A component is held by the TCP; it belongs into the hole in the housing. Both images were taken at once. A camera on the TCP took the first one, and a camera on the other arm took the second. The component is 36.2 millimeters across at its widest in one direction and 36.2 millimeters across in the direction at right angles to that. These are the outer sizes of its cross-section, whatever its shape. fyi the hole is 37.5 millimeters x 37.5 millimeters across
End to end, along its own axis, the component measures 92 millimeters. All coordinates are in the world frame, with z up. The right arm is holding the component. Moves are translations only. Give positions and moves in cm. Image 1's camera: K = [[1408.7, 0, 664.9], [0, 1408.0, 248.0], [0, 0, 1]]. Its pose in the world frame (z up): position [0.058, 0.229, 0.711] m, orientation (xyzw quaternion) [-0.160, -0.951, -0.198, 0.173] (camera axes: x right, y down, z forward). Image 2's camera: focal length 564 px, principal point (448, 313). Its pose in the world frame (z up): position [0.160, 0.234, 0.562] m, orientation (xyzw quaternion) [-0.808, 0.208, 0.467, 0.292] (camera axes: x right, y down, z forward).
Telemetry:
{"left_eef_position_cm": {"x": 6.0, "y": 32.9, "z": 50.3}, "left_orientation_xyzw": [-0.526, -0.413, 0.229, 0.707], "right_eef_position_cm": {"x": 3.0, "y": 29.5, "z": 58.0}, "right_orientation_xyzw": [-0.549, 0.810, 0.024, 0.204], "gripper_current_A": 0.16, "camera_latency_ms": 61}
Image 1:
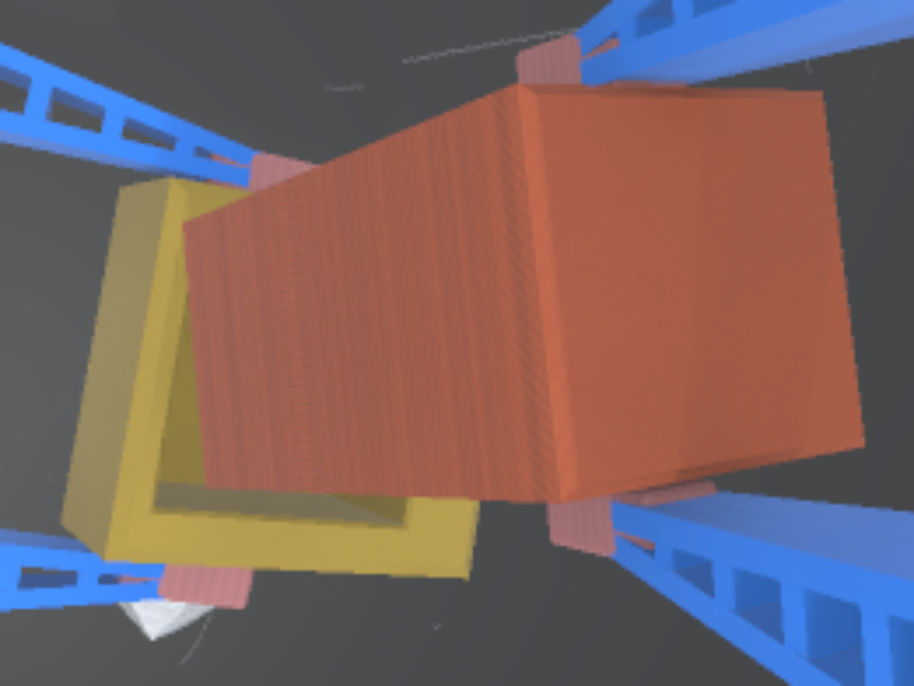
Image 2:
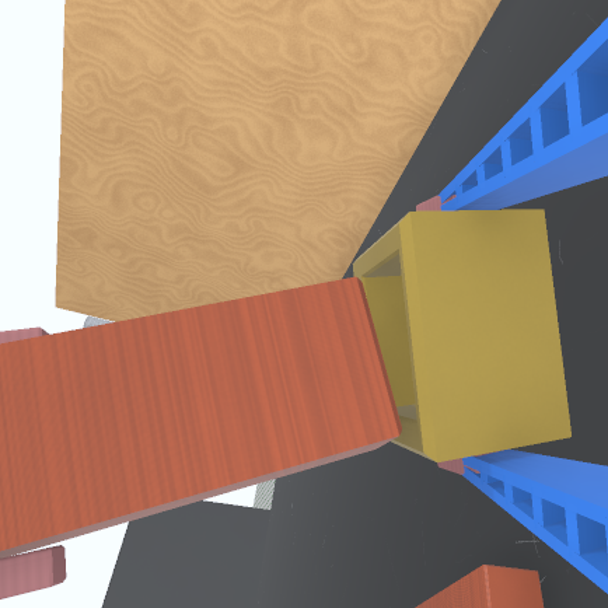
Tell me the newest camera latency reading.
61 ms
